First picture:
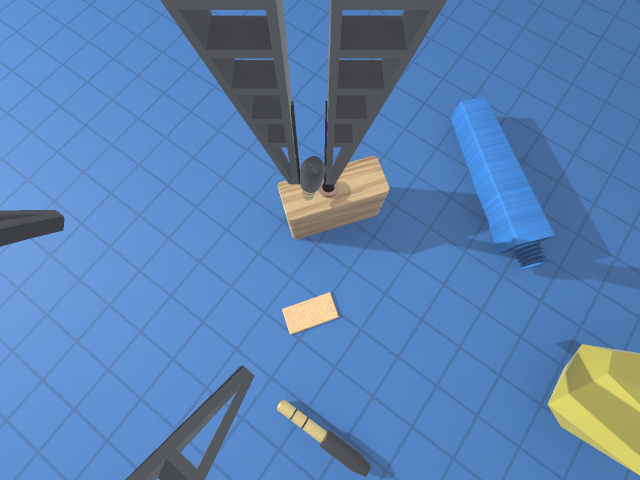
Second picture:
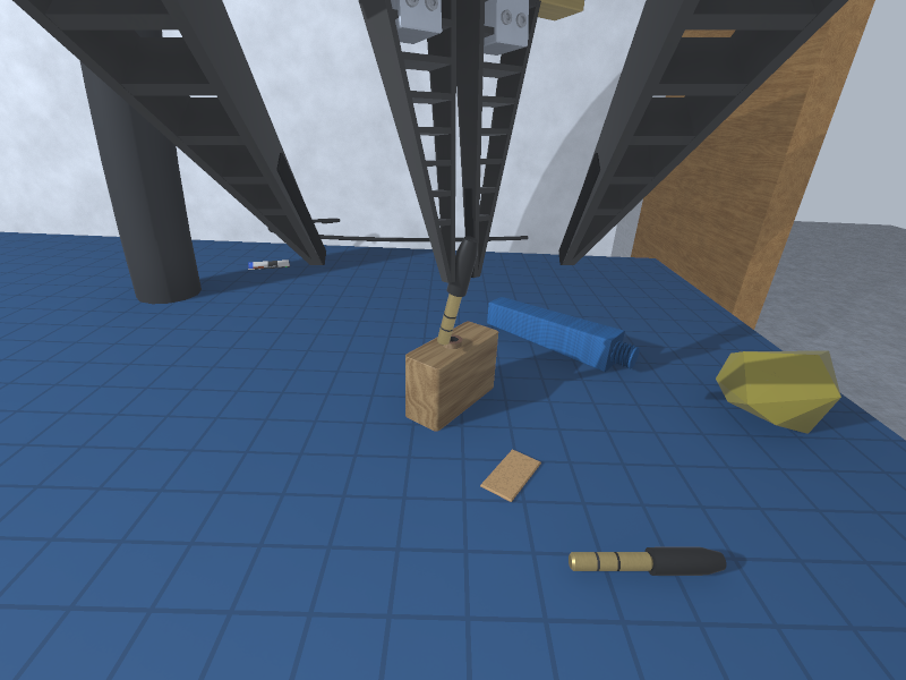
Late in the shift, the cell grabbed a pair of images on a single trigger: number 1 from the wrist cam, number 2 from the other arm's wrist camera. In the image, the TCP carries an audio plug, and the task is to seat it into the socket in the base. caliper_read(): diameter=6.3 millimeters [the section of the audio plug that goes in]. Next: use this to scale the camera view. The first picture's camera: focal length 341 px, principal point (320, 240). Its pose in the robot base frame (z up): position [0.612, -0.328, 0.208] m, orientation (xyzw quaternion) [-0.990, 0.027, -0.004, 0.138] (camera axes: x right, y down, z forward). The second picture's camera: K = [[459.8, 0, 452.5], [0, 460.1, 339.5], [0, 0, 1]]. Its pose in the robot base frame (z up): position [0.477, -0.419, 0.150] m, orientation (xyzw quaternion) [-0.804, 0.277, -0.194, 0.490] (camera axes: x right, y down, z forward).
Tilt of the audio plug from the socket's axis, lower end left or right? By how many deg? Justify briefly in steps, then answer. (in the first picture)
Lower end at (307, 194)
50 mm back along its center line: (313, 169)
If it were straight, that would be at (303, 141)
The difference has a component of 9.5 px right
At about 2.67 px/mm, that's 9.5 / 2.67 = 3.6 mm
Its upper end leans asin(3.6 / 50) = 4° that way, so its lower end points left
Answer: 4° left
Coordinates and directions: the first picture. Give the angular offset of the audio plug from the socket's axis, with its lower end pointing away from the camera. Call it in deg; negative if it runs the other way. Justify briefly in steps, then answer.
If it were straight, the audio plug would be seen about 23° from end-on
It's seen about 11° from end-on
Its upper end leans 23 - 11 = 12° closer to the camera, so its lower end points farther from the camera
Answer: 12
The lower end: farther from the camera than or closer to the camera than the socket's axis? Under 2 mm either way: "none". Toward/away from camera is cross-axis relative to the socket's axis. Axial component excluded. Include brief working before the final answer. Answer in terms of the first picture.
The first picture: lower end at (307, 194), socket at (328, 186)
The second picture: lower end at (442, 342), socket at (452, 339)
Let g be the gap along the axis, d the offset away from the first picture's camera, and s the offset to the right in the first picture
s ≈ -10.9 mm
In the first picture it looks -4.8 mm out along the axis: 0.42 g + 0.91 d + 0.06 s = -4.8
In the second picture it looks -1.9 mm out along the axis: 0.9 g + 0.35 d + 0.27 s = -1.9
Solving: g = 3.6 mm, d = -6.2 mm
Answer: Closer
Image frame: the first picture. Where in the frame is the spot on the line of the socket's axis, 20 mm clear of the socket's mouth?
(329, 168)
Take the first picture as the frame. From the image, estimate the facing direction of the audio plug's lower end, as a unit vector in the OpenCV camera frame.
[-0.07, 0.06, 1.00]
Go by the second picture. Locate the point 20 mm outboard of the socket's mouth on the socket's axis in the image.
(453, 304)
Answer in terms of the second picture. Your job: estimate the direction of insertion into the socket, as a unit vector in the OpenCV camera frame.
[-0.04, 0.89, 0.45]
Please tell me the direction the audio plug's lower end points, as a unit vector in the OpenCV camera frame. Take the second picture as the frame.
[-0.23, 0.80, 0.55]
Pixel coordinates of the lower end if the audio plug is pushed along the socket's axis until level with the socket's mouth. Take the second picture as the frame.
(442, 348)
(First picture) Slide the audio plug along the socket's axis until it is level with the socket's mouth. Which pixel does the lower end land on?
(308, 197)
